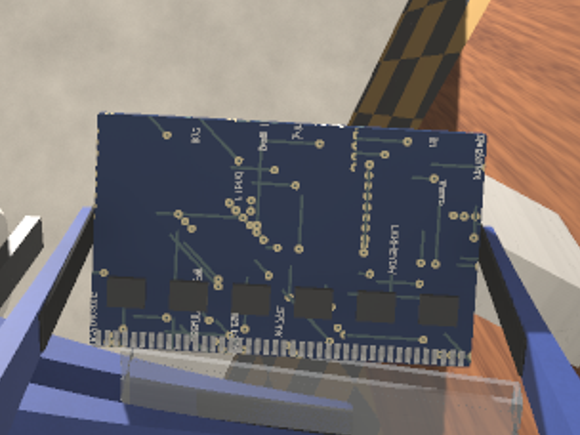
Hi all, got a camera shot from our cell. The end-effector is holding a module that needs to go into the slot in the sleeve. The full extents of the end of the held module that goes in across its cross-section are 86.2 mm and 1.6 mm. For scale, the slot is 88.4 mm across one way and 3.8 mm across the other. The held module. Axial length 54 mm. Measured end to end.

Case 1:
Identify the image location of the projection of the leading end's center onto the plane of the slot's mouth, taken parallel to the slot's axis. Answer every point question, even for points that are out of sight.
(279, 366)
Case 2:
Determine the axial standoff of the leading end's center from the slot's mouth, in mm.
3.2 mm
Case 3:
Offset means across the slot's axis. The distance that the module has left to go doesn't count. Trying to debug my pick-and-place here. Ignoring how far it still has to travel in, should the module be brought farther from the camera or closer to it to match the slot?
Farther
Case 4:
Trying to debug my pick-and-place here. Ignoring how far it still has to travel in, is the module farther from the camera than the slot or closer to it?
Closer
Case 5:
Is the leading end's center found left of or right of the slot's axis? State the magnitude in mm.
Left, 8.6 mm
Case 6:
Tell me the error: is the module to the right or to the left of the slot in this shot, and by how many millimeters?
To the left, 8.6 millimeters
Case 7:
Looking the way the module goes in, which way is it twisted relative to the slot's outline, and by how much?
Counterclockwise, 7°
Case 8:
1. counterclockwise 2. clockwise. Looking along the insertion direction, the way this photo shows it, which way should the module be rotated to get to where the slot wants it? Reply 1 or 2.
2
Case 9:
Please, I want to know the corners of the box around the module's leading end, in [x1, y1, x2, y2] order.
[98, 342, 461, 367]
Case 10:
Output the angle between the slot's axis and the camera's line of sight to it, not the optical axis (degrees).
47°
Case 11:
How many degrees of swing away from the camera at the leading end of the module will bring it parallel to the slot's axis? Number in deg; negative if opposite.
12
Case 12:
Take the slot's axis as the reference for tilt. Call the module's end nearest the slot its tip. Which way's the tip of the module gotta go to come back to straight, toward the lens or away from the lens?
Away
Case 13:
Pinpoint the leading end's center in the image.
(279, 355)
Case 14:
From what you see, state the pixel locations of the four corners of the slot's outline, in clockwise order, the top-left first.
(132, 335), (513, 385), (515, 399), (127, 347)
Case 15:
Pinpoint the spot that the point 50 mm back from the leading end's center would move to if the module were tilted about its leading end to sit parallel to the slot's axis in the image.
(287, 158)
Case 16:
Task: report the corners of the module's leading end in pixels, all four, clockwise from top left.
(100, 342), (459, 363), (461, 367), (98, 346)
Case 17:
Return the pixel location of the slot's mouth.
(316, 366)
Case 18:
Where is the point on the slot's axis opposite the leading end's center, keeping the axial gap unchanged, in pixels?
(317, 354)
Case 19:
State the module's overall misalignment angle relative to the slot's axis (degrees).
12°
